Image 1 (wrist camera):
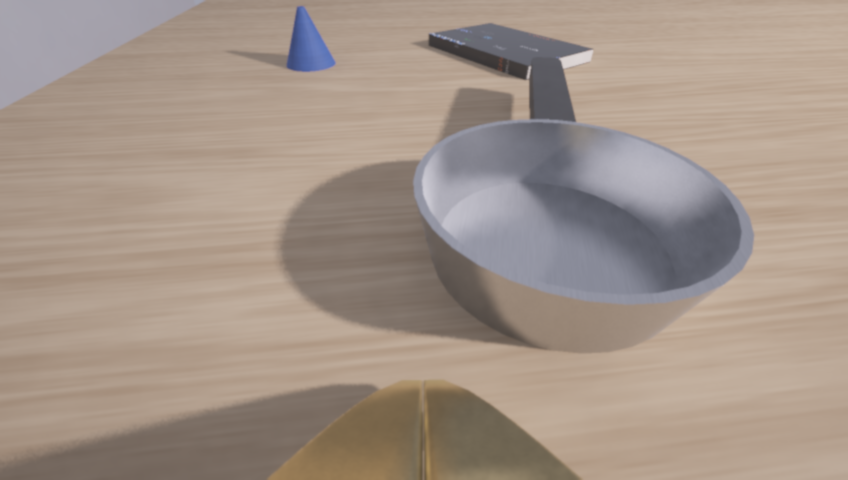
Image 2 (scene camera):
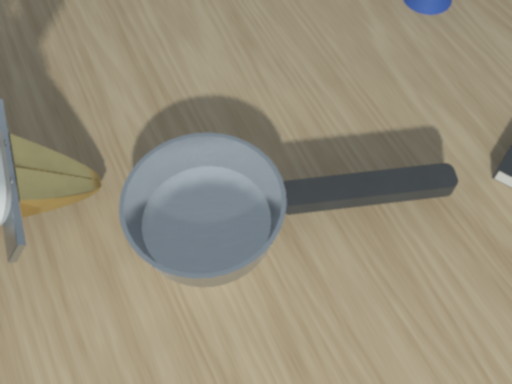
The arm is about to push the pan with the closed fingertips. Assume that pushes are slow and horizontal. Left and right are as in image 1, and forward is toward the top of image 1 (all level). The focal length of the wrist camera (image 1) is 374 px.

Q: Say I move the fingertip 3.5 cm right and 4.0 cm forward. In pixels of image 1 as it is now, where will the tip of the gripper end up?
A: (515, 287)

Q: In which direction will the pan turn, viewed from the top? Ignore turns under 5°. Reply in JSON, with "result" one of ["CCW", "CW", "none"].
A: {"result": "none"}
